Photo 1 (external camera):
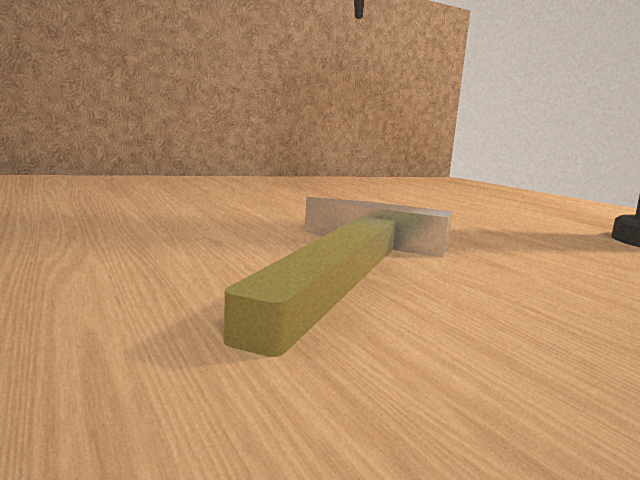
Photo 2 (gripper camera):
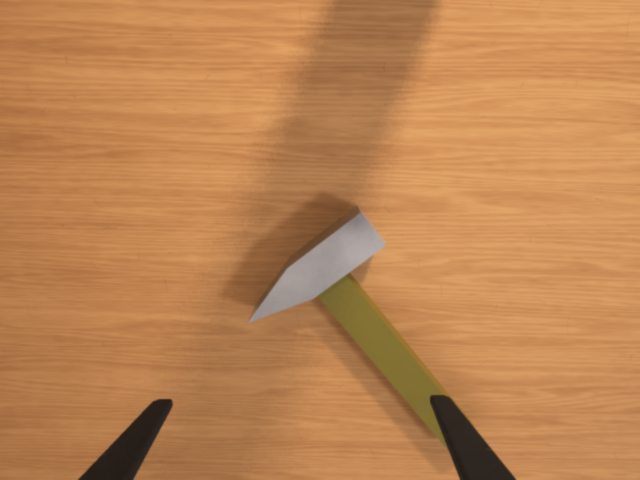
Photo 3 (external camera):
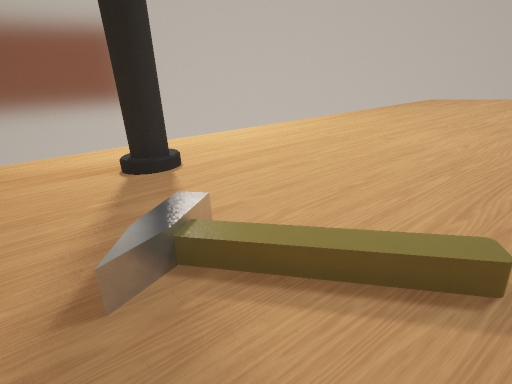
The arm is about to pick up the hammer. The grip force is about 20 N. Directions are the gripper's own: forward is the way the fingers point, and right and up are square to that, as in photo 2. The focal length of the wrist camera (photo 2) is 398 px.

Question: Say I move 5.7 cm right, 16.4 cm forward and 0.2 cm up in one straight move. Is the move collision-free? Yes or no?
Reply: No
